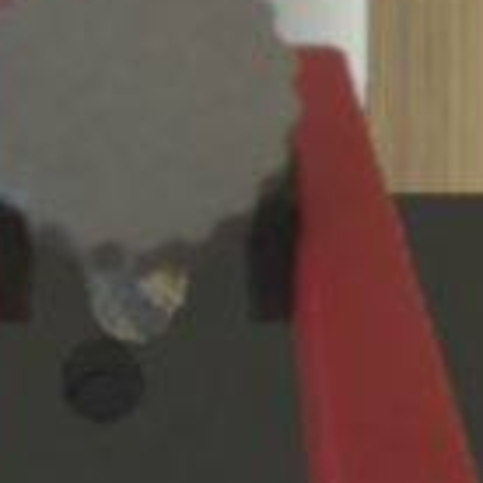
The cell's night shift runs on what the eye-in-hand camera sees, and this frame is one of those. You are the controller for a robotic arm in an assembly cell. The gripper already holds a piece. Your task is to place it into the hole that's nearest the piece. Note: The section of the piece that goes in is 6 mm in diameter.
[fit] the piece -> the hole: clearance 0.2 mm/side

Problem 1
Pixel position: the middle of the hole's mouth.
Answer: (103, 379)

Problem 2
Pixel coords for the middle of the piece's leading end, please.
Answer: (137, 295)

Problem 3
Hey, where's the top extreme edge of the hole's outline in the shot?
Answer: (103, 336)

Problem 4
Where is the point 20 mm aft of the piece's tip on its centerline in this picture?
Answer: (136, 223)

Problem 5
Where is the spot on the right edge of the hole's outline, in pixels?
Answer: (145, 379)

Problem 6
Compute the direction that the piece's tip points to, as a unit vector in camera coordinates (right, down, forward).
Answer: [0.00, 0.39, 0.92]

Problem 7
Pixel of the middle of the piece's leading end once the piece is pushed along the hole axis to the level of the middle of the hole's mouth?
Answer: (137, 365)

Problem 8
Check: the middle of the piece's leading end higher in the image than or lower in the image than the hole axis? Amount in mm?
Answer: higher, 1.1 mm

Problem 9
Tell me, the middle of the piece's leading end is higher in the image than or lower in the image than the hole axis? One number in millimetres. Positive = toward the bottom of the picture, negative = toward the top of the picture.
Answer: -1.1

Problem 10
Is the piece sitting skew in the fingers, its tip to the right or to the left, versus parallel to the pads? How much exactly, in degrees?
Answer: 0°
